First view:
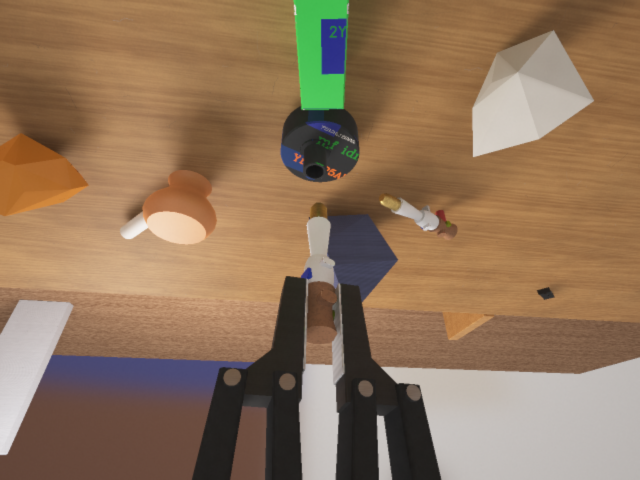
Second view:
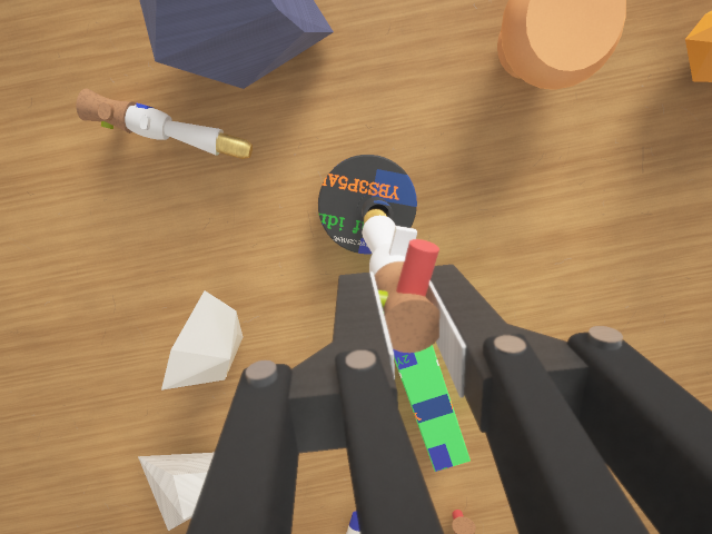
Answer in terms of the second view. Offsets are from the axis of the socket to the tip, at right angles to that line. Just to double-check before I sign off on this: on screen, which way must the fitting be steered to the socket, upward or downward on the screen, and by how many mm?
Downward, 2.2 mm
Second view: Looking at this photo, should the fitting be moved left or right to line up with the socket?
It should be moved right.
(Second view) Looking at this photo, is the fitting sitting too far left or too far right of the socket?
It's sitting too far left.
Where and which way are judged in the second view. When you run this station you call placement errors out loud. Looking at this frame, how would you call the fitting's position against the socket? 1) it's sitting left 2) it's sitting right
1
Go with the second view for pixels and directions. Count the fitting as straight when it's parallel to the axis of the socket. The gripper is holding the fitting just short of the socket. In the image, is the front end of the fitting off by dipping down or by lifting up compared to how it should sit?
up
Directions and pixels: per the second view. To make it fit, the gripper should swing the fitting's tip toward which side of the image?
Right
